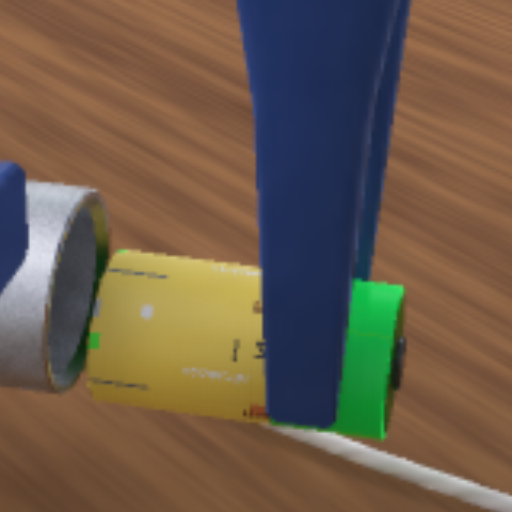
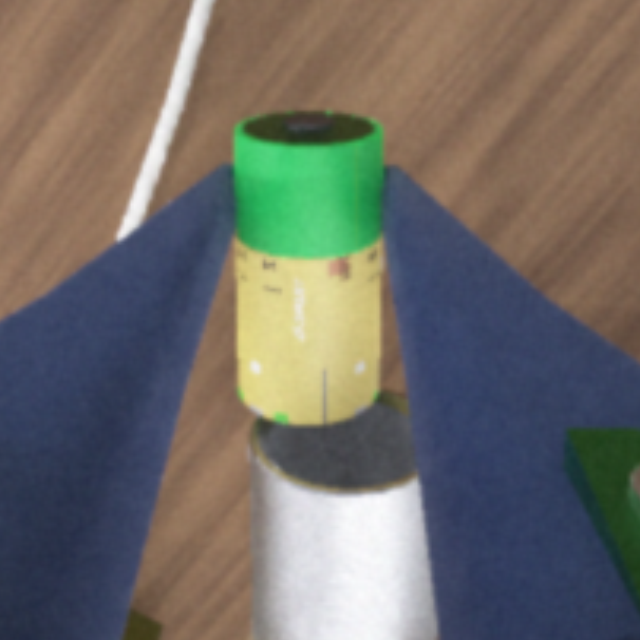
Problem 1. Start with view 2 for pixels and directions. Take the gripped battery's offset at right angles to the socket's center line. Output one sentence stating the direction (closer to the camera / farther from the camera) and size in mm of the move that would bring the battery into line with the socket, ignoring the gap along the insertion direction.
Move it 10.1 mm closer to the camera.
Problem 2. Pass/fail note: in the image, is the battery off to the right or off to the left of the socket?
Off to the left
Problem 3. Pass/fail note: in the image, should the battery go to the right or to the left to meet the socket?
To the right
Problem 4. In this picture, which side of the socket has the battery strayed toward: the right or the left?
It has strayed toward the left.
